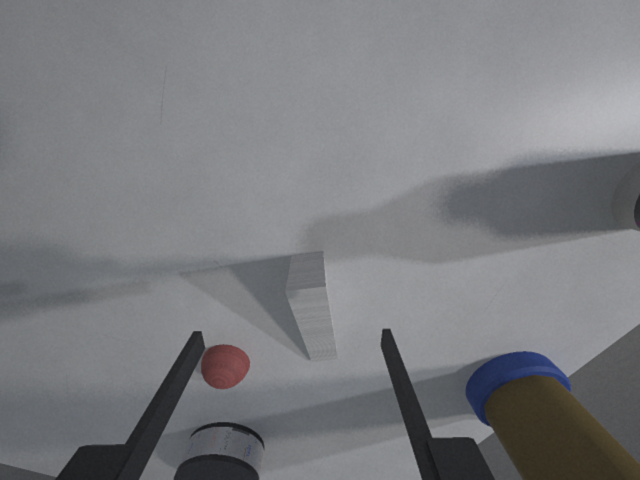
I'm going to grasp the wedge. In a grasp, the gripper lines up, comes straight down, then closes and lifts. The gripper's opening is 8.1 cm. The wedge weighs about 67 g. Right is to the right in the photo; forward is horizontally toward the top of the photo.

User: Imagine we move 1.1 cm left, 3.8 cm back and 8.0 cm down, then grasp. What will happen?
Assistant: It's held firmly, and lifts cleanly.

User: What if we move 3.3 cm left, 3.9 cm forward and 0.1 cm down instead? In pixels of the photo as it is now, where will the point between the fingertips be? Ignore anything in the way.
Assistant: (207, 260)

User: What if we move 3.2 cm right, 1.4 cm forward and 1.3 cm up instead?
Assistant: (369, 333)
